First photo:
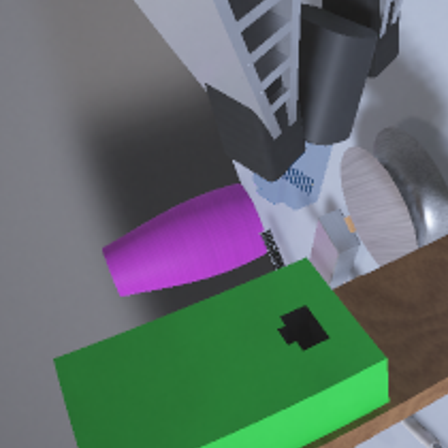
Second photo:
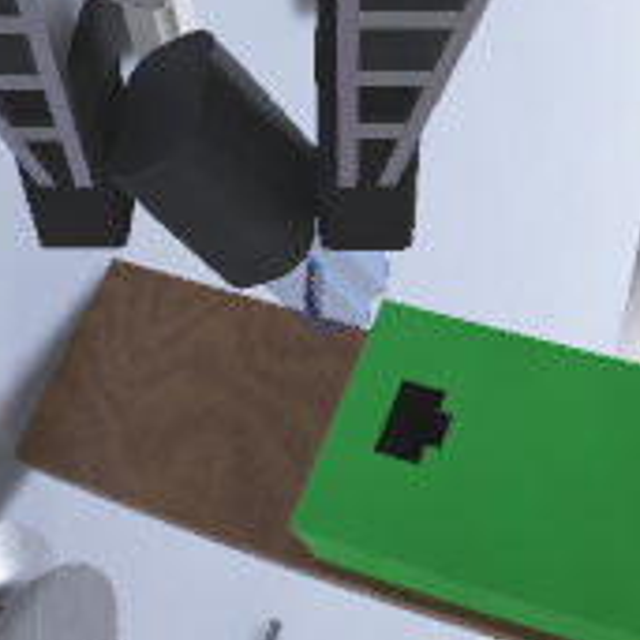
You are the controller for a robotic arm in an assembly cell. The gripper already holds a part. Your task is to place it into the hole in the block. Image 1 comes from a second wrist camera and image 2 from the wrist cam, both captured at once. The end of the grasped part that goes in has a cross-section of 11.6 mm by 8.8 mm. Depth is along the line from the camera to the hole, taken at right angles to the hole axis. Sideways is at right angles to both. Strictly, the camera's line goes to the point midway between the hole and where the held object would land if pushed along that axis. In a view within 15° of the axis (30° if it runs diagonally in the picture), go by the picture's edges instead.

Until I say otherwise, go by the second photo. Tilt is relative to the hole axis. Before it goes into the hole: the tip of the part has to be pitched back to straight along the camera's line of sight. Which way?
Away from the lens

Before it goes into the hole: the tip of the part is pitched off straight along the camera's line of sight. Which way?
Toward the lens

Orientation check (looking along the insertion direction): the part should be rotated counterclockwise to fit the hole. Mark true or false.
False

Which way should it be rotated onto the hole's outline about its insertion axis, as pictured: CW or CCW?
CW

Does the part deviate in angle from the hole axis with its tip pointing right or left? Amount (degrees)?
right, 16 degrees

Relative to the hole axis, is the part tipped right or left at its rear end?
left
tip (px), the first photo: (284, 192)
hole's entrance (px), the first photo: (304, 327)
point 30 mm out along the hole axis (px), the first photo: (288, 236)
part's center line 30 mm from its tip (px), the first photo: (321, 47)
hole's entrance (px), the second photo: (410, 421)
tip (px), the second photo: (348, 289)
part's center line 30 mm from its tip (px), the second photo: (190, 132)
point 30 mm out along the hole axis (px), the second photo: (372, 333)
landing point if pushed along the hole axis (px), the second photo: (405, 420)
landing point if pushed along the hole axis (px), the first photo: (307, 326)
